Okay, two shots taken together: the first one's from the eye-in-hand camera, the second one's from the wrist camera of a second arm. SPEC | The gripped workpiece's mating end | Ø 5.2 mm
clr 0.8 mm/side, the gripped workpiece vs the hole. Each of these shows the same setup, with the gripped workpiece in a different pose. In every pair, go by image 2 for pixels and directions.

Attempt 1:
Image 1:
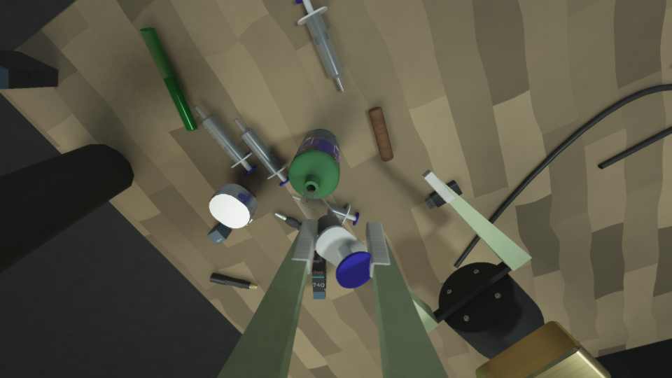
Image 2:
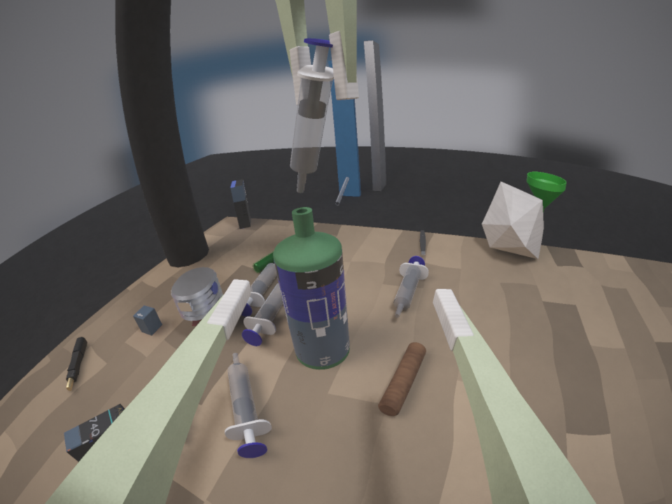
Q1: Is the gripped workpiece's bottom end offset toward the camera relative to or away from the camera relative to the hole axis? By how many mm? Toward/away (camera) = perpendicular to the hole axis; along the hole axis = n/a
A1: away, 4 mm
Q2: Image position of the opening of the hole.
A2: (301, 211)
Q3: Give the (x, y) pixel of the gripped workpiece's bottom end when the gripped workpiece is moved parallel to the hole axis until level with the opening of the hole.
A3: (302, 208)

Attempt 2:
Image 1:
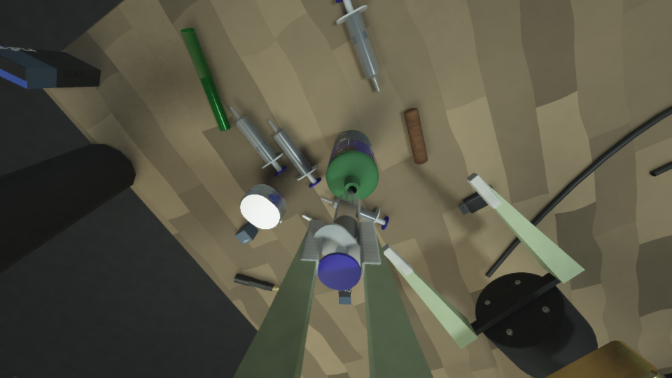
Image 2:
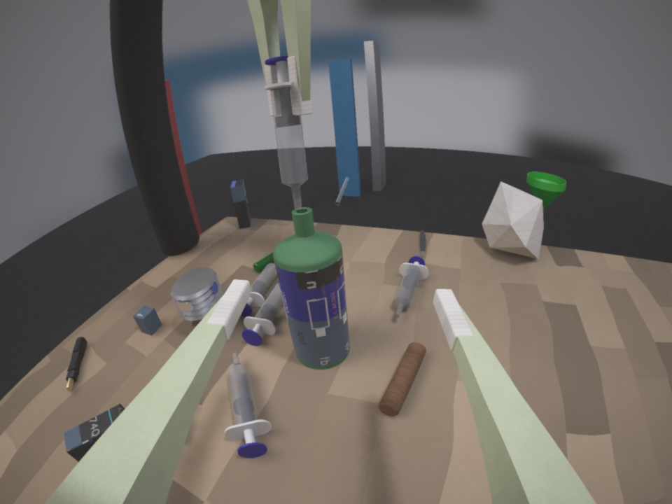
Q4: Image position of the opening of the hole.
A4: (301, 211)
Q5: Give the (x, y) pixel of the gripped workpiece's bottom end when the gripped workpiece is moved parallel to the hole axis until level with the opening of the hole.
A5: (298, 211)

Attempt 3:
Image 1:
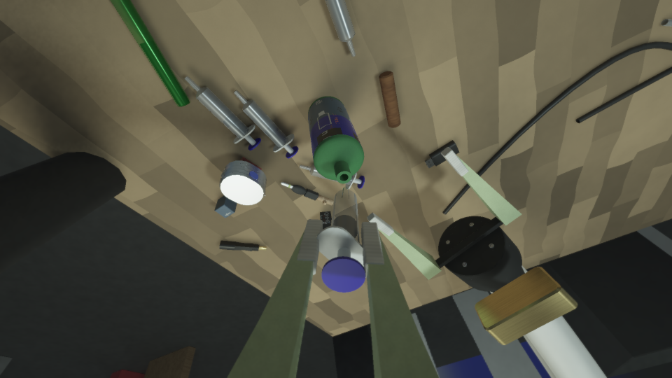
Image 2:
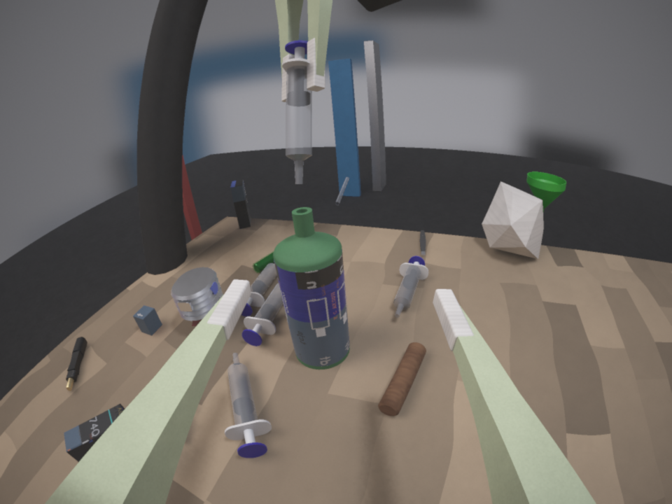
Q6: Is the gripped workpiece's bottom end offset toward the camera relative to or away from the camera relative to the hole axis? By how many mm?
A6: away, 2 mm
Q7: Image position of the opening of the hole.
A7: (301, 211)
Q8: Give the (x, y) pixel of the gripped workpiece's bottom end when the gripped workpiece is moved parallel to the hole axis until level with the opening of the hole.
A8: (302, 209)
